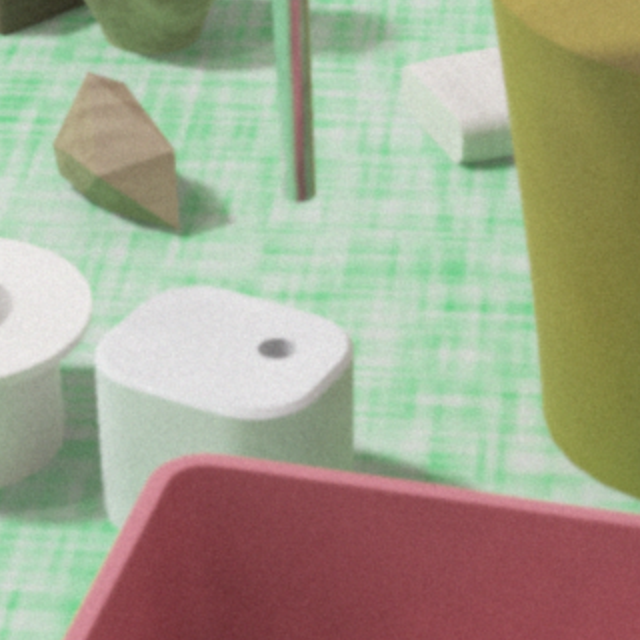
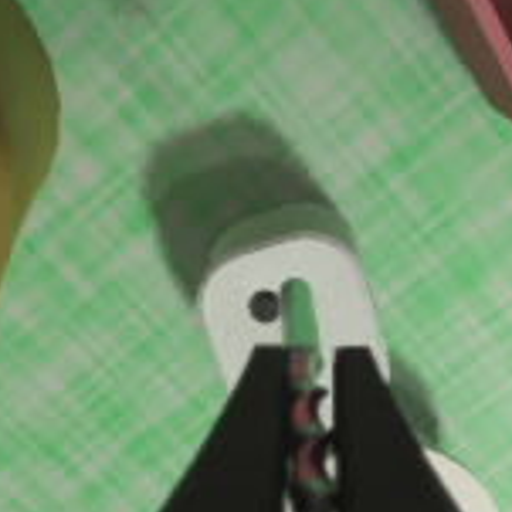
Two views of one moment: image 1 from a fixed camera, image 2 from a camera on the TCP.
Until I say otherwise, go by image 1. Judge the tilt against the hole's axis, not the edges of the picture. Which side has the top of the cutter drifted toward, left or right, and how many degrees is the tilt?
Left, 1.7°
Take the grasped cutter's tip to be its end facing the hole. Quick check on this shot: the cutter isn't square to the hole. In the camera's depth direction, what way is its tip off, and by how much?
Away from the camera, 1.8°
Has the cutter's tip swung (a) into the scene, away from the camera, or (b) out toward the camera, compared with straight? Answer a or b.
a
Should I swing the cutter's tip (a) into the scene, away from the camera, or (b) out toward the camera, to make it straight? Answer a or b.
b
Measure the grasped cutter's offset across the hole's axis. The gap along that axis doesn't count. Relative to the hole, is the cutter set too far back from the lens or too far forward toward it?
Too far forward toward the lens, 11.9 mm.
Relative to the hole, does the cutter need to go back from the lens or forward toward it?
Back from the lens, 11.9 mm.
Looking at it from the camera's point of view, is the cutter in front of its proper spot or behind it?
front
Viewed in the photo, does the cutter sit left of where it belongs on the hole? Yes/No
No
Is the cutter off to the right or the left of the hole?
It's off to the right.
